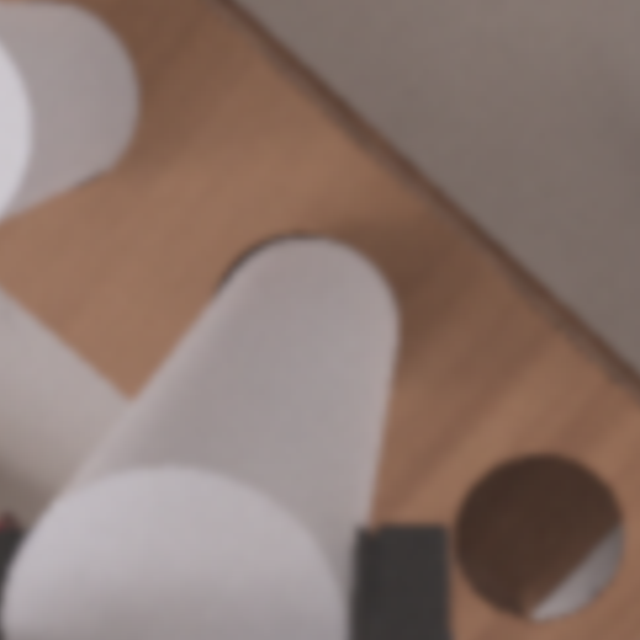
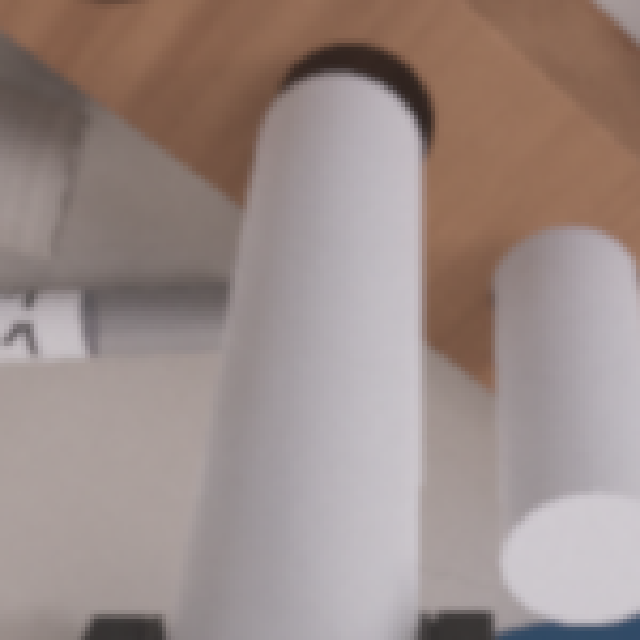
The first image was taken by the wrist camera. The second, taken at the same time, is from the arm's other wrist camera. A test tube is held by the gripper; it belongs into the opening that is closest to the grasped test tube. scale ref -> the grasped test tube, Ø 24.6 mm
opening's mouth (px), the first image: (299,324)
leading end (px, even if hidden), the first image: (308,327)
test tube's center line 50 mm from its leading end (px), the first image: (272,409)
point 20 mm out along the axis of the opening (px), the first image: (289,349)
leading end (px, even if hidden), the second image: (340,149)
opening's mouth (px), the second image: (353,122)
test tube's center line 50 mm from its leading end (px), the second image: (323,333)
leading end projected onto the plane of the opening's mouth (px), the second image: (343,126)
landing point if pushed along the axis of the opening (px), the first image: (311,318)
